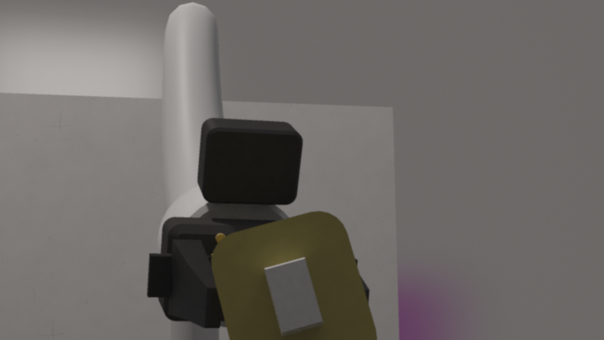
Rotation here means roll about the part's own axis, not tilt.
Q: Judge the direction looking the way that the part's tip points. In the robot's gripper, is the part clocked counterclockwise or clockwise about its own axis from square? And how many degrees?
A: clockwise, 14°
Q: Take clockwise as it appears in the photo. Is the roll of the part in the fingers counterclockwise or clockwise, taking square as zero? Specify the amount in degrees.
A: counterclockwise, 14°
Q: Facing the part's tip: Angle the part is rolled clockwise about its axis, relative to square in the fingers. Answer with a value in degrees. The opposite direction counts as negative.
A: -14
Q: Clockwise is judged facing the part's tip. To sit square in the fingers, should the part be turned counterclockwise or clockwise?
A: clockwise
